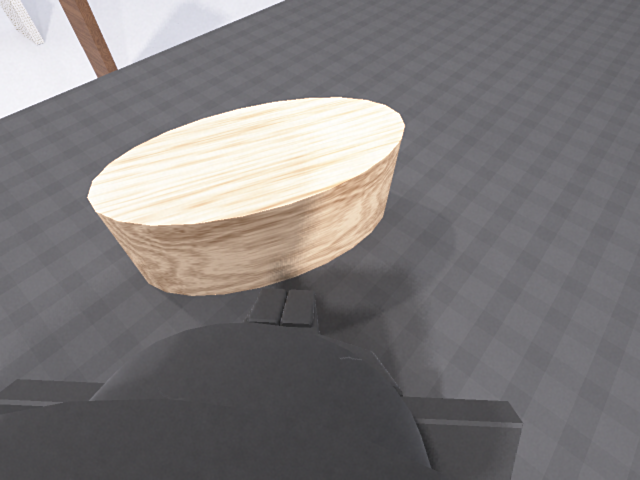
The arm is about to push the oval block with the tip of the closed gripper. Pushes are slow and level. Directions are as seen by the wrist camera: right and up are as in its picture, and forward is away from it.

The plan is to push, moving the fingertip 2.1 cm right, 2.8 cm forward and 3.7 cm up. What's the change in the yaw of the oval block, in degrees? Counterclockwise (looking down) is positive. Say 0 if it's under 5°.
23
